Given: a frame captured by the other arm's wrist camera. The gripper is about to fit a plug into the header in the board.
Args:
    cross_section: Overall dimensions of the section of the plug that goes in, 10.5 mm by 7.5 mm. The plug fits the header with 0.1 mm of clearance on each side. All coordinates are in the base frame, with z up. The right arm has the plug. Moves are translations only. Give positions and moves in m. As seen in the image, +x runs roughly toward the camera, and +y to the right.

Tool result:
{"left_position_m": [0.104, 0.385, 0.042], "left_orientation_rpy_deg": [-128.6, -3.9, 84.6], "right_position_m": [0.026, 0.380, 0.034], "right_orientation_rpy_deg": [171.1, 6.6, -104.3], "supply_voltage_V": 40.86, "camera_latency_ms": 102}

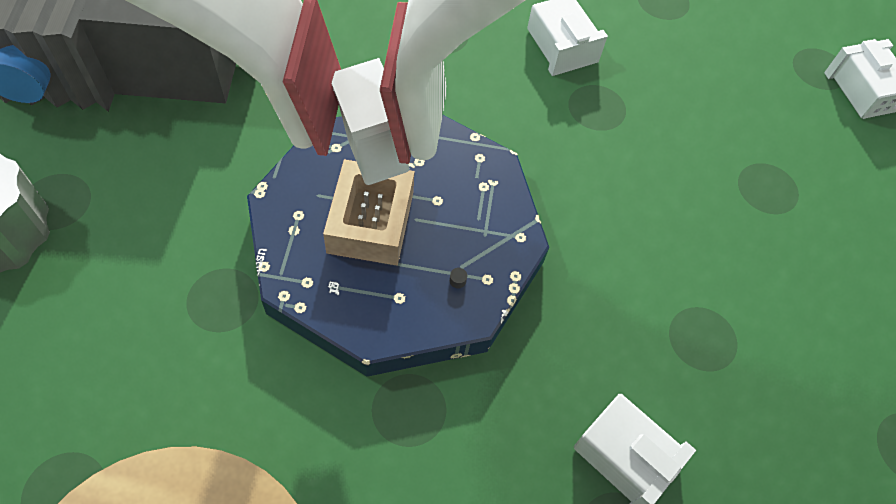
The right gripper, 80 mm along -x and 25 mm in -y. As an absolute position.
[-0.054, 0.355, 0.034]
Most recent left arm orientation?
[-128.6, -3.9, 84.6]
